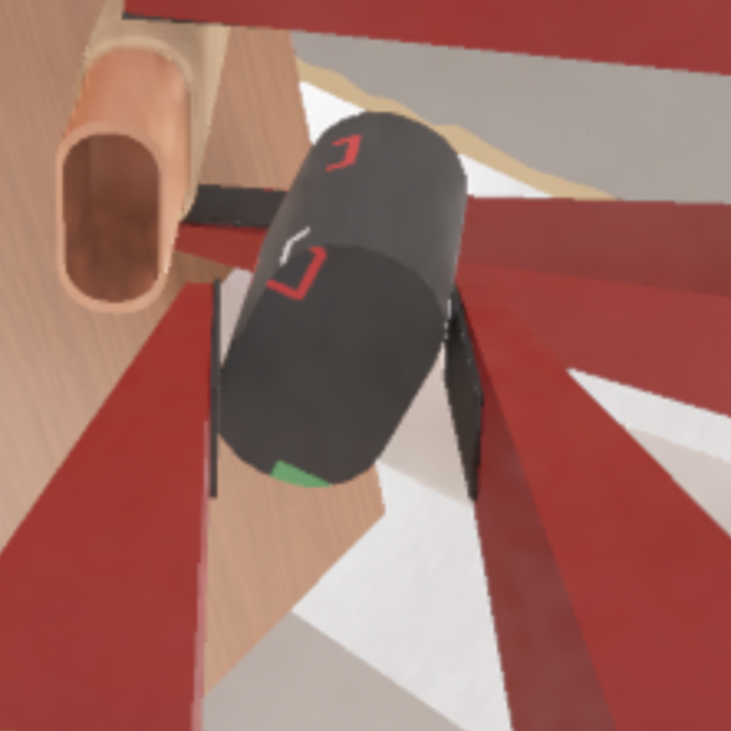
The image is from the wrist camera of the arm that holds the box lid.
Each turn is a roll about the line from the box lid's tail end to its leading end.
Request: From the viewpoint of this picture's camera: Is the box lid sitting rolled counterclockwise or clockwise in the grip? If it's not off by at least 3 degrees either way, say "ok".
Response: clockwise

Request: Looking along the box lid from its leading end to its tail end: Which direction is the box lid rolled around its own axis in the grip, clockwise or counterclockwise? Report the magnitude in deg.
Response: counterclockwise, 22 degrees

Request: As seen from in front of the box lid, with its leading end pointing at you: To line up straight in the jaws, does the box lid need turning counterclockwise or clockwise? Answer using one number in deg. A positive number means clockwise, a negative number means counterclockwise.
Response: +22

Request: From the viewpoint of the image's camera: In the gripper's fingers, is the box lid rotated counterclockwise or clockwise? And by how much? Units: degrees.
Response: clockwise, 22 degrees
